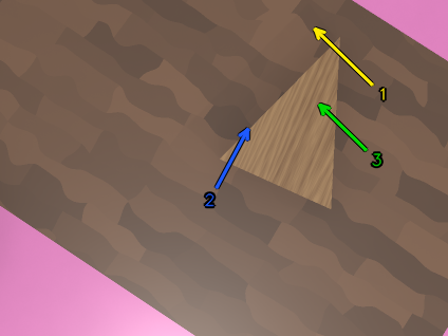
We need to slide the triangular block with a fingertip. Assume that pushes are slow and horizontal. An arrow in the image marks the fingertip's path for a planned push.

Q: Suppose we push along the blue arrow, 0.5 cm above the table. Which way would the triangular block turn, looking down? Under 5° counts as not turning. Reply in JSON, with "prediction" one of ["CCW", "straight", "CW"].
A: {"prediction": "CW"}

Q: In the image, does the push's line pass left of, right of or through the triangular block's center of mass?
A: Left of it

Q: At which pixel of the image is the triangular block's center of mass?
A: (296, 134)

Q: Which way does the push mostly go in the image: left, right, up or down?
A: up

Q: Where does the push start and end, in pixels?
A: From (216, 187) to (247, 129)
